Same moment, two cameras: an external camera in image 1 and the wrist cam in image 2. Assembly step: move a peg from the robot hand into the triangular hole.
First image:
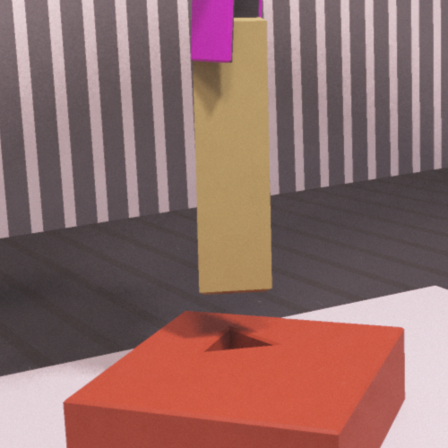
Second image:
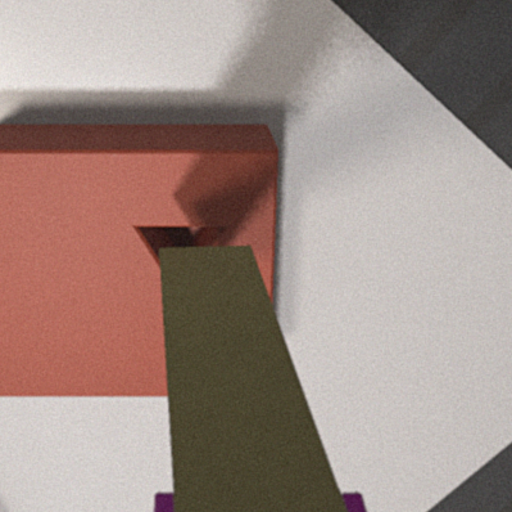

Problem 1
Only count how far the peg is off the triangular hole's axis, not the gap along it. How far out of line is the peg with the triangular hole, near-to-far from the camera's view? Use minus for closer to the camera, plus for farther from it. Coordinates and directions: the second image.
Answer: -3.2 mm

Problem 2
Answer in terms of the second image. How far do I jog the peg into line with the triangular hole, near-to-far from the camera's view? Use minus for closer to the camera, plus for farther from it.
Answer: +3.2 mm
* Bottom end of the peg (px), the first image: (232, 289)
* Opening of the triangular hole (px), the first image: (236, 340)
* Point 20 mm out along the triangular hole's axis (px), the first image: (233, 289)
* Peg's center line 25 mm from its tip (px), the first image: (231, 224)
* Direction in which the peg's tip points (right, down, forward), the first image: [0.02, 0.99, 0.12]
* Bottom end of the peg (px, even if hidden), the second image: (204, 268)
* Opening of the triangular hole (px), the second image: (181, 251)
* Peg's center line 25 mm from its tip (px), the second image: (213, 315)
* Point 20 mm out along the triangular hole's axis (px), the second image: (180, 282)
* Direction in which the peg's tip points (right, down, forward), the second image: [-0.07, -0.26, 0.96]
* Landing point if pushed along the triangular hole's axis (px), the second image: (202, 241)
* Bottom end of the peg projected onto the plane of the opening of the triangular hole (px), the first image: (234, 333)
